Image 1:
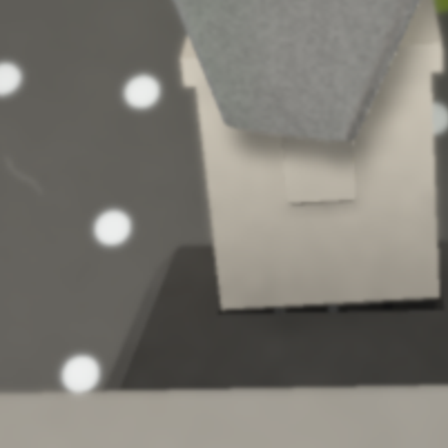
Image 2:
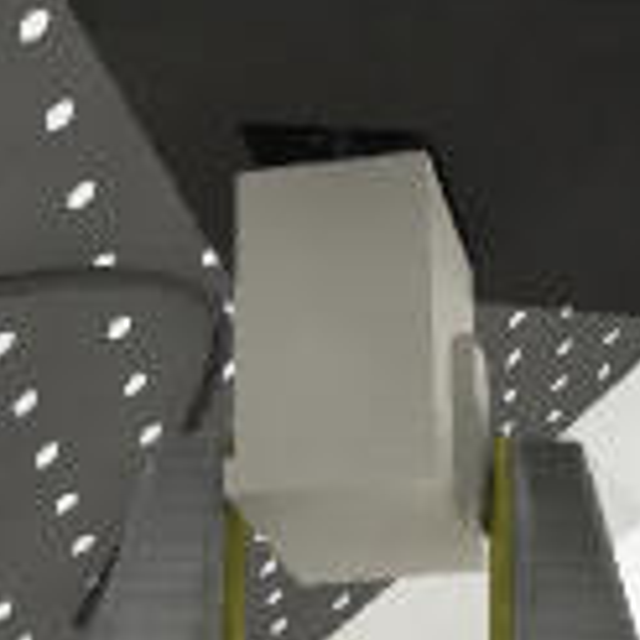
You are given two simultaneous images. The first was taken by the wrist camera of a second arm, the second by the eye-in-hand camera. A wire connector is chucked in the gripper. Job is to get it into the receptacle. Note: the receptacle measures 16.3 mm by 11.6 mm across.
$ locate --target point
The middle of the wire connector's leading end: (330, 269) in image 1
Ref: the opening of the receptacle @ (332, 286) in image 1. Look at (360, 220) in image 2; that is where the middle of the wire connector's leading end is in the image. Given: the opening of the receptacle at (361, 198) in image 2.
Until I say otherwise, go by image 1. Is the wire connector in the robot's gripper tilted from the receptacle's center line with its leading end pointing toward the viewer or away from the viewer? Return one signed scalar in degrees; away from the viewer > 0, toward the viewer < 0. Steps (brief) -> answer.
If it were straight, the wire connector would be seen about 72° from end-on
It's seen about 61° from end-on
Its back end leans 72 - 61 = 11° toward the viewer, so its leading end points away from the viewer
=> 11
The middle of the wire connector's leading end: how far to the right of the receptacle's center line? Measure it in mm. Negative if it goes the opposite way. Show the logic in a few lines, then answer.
Leading end at (330, 269), receptacle at (332, 286)
Gap along the axis ≈ 1.5 mm
Pushed straight in, it lands at (331, 287)
Its miss has a component of 1.2 px to the left
Scale that way ≈ 13.25 px/mm
Offset = 1.2 / 13.25 = 0.1 mm
=> -0.1
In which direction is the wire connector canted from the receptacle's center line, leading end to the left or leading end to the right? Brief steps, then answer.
Leading end at (330, 269)
10 mm back along its center line: (321, 149)
If it were straight, that would be at (327, 139)
The difference has a component of 6.3 px to the left
At about 13.76 px/mm, that's 6.3 / 13.76 = 0.5 mm
Its back end leans asin(0.5 / 10) = 3° that way, so its leading end points to the right
=> Right
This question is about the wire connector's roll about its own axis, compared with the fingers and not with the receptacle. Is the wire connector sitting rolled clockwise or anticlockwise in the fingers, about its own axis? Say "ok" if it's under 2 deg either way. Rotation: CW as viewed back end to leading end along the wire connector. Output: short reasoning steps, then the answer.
Across its leading end, its midline runs from (227, 275) to (434, 263)
Square in the fingers, that would run from (230, 264) to (433, 274)
So it's rolled about 12° anticlockwise
=> Anticlockwise
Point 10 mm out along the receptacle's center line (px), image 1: (329, 158)
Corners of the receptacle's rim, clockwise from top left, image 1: (230, 265), (435, 262), (445, 310), (217, 314)
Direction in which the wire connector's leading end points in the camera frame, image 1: [0.06, 0.89, 0.44]
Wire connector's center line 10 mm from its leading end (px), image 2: (362, 375)
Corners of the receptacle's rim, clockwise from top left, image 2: (234, 121), (431, 132), (476, 268), (301, 255)
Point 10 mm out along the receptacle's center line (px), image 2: (328, 348)
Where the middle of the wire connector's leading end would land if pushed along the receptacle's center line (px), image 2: (364, 199)
